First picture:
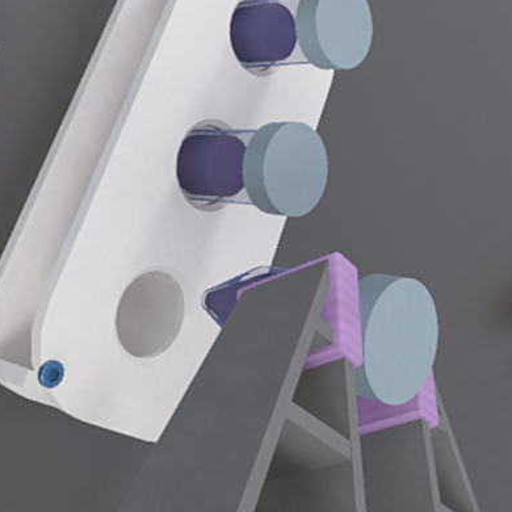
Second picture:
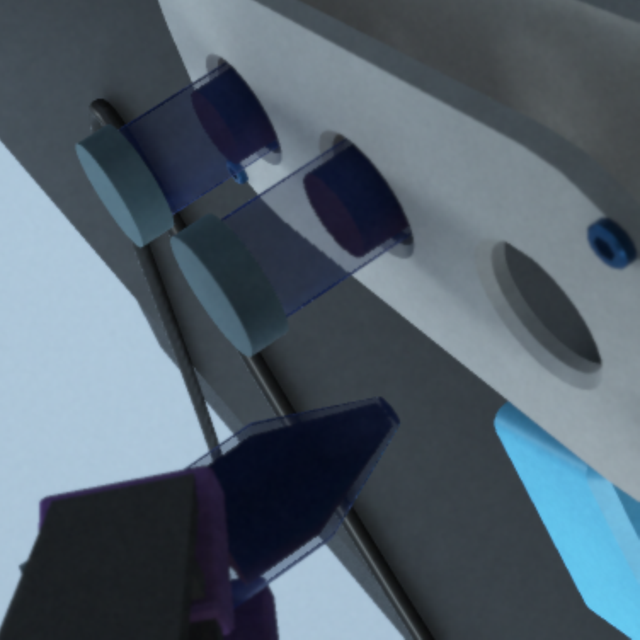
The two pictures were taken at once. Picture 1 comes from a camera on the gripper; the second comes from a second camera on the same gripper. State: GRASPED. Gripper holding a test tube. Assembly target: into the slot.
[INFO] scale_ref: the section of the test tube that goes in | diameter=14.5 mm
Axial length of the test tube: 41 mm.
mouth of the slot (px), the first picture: (155, 315)
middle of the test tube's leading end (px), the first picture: (208, 299)
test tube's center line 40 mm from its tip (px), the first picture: (395, 339)
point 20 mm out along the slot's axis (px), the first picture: (227, 332)
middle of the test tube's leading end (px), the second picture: (389, 410)
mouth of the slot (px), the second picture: (535, 313)
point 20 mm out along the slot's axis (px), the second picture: (379, 421)
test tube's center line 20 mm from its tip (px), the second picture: (235, 518)
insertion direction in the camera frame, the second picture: [0.84, -0.54, 0.12]
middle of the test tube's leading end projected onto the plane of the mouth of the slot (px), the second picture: (517, 322)
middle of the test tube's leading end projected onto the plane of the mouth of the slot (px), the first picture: (147, 286)

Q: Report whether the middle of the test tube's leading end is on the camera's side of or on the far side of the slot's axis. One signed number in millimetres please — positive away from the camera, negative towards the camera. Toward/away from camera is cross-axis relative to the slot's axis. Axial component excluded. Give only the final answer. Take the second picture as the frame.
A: 5.9

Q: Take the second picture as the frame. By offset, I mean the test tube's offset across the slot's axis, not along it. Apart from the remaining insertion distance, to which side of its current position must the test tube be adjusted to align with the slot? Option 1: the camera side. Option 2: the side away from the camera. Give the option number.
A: 1

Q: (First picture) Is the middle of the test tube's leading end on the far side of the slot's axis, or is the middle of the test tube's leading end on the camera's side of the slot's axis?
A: camera's side

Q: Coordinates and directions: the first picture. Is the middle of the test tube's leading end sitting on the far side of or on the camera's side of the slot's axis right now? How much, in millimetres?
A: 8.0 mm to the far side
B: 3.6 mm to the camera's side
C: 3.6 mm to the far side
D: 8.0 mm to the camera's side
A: B
